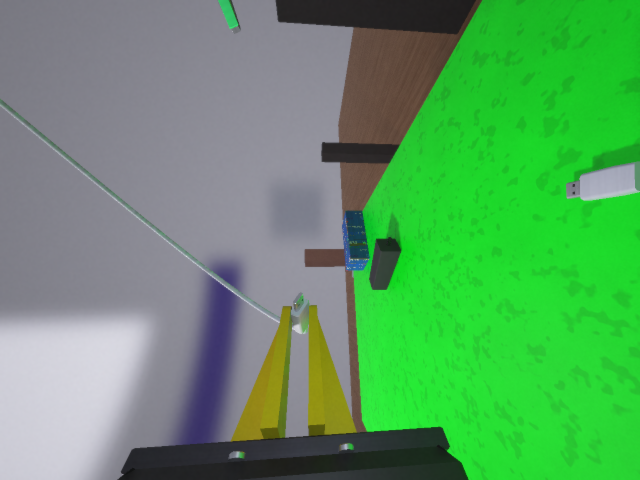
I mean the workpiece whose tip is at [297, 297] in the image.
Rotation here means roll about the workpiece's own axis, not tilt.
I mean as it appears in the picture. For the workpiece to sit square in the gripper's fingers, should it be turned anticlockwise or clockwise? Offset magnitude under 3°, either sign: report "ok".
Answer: anticlockwise

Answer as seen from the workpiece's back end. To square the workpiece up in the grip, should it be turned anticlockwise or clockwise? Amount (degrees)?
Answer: clockwise, 29°

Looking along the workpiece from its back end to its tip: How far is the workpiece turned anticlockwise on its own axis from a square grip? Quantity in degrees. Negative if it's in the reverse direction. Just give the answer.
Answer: 29
